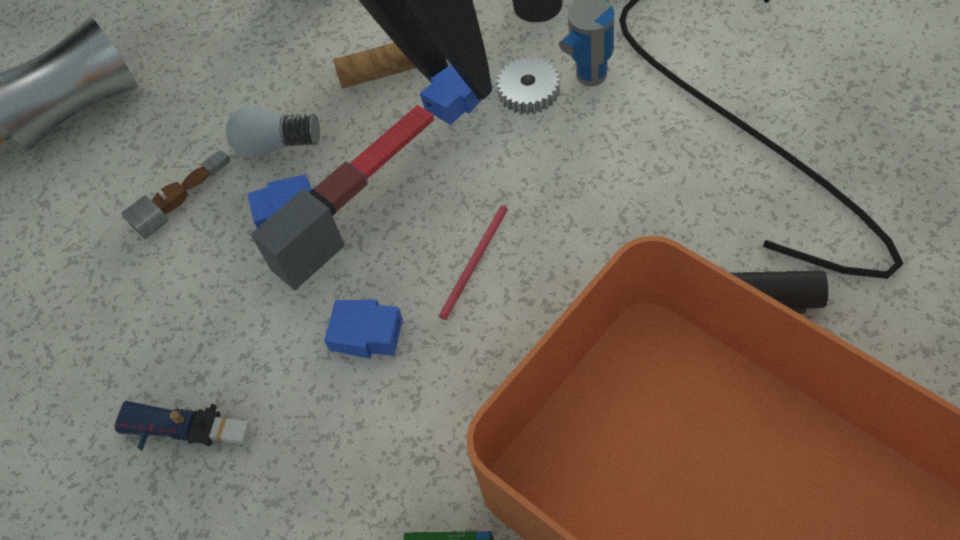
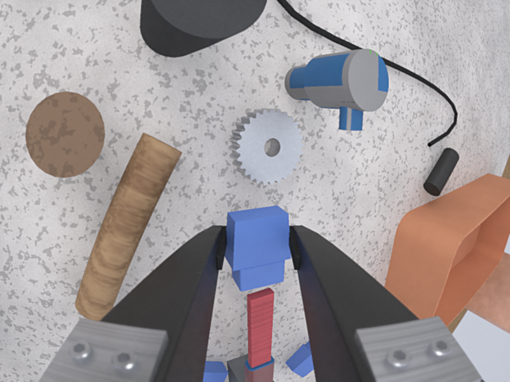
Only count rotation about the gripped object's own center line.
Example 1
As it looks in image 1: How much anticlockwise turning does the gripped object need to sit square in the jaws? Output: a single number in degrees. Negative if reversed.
21
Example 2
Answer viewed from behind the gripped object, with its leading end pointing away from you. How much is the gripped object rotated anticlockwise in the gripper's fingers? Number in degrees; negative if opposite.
21
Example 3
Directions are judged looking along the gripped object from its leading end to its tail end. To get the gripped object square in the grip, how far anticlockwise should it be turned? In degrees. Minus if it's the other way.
21
